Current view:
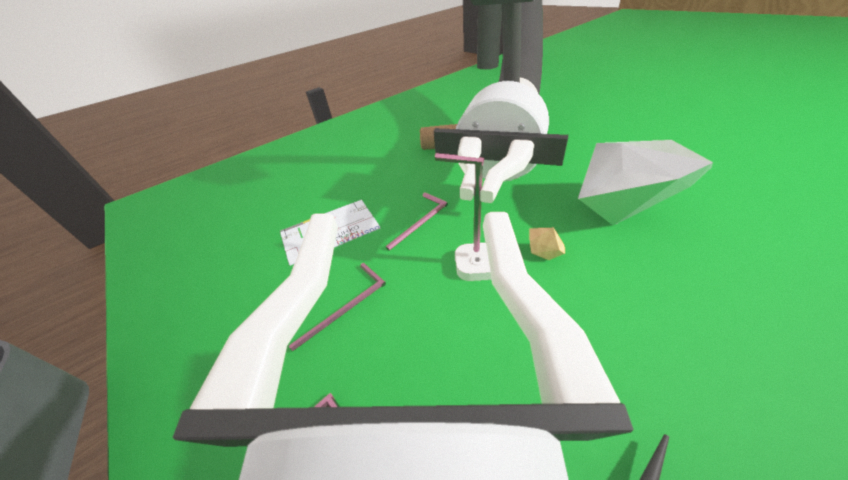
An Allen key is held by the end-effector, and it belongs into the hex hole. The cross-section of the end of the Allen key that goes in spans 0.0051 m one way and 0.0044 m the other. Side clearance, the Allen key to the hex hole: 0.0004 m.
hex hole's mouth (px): (477, 259)
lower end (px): (476, 250)
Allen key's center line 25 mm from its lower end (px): (477, 226)
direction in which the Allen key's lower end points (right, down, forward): [0.10, 0.71, 0.69]
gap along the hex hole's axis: 4 mm
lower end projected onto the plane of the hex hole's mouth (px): (476, 254)
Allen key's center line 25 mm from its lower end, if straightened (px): (476, 226)
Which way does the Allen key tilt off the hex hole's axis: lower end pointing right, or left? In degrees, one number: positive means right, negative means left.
-1
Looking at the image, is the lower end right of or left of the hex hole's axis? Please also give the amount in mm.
1 mm left
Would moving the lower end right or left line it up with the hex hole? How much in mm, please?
1 mm right
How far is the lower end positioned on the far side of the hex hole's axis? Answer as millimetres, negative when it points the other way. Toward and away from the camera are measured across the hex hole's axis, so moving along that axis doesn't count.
5
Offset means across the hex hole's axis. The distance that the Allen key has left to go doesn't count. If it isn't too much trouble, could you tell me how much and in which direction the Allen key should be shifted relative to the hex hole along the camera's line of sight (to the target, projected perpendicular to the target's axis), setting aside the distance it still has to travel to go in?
5 mm toward the camera
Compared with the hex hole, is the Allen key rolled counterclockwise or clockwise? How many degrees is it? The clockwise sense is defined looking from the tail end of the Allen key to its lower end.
Hard to tell from this view: somewhere between 41° clockwise and 8° counterclockwise. A closer look or another angle would help.
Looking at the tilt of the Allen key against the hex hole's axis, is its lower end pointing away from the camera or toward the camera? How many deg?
1° away
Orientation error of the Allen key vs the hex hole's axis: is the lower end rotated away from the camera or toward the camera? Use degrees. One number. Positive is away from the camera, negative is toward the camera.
1
